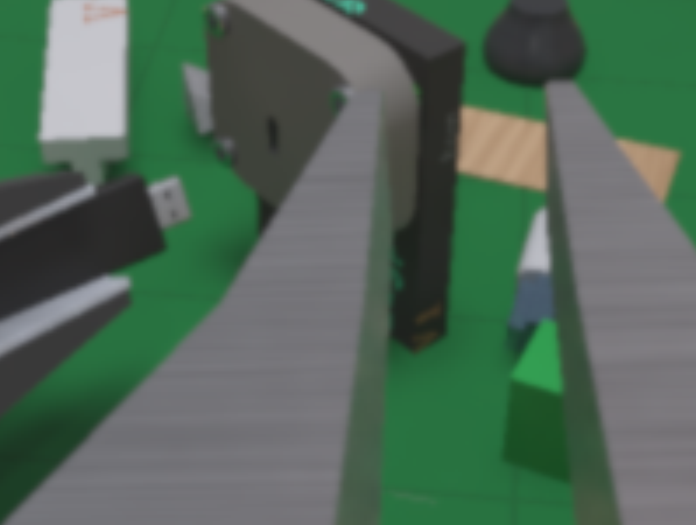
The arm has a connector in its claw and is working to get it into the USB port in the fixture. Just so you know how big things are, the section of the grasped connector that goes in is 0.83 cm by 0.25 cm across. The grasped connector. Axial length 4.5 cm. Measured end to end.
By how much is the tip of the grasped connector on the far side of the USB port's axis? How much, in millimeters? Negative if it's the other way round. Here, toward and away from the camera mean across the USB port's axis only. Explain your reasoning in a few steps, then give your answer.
Tip at [183, 198], USB port at [273, 136]
Gap along the axis ≈ 24.7 mm
Pushed straight in, it lands at [290, 148]
Its miss has a component of 10.5 px to the near side
Scale that way ≈ 2.66 px/mm
Offset = 10.5 / 2.66 = 3.9 mm
So: -3.9

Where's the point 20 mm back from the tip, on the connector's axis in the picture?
[84, 237]

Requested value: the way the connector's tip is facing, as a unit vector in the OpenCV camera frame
[0.77, -0.38, 0.51]

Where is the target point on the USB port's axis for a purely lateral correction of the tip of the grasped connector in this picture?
[166, 185]

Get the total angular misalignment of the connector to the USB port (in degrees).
3
